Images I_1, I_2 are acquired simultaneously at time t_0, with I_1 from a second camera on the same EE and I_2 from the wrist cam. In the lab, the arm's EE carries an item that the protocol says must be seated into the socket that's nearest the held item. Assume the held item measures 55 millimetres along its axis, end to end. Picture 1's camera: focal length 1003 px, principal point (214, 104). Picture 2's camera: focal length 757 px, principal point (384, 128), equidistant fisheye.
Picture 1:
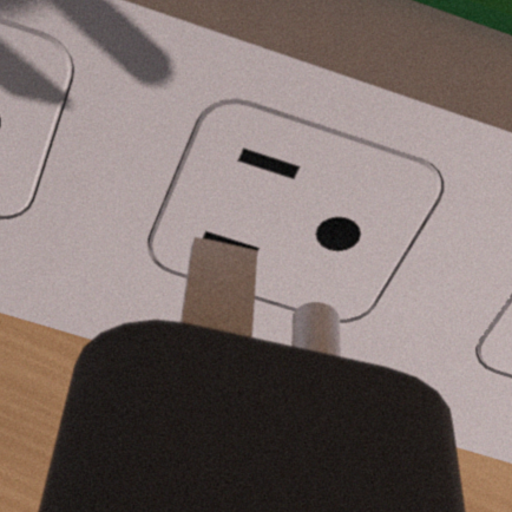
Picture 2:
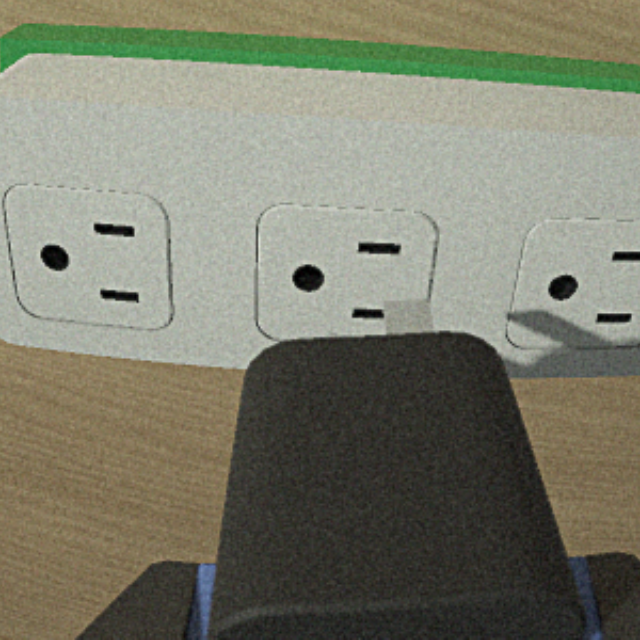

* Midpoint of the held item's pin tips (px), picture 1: (259, 302)
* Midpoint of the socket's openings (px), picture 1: (290, 219)
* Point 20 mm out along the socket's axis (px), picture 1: (290, 348)
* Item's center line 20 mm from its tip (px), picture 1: (249, 475)
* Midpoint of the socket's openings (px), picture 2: (344, 280)
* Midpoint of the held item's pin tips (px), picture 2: (370, 341)
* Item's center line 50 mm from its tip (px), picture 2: (395, 632)
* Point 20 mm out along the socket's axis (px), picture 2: (346, 355)
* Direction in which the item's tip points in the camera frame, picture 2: [-0.06, -0.32, 0.95]
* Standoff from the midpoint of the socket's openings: 15.6 mm
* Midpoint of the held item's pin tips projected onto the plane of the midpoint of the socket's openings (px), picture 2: (366, 284)
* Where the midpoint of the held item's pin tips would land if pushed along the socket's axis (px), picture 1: (263, 205)

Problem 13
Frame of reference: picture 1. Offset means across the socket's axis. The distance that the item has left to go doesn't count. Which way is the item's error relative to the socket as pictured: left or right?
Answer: Left

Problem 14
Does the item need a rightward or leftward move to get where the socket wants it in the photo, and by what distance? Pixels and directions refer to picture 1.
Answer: Rightward, 3.2 mm

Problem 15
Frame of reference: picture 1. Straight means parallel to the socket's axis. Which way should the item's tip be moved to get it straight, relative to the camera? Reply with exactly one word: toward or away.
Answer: away

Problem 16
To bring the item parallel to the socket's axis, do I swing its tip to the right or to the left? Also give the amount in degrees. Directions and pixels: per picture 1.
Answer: Left, 1 degree

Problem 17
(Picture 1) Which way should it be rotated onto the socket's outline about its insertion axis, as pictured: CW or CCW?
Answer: CW

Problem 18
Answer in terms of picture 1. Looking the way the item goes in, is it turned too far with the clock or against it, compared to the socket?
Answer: Against it

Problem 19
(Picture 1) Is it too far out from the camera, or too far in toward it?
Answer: Too far in toward the camera, 1.8 mm.
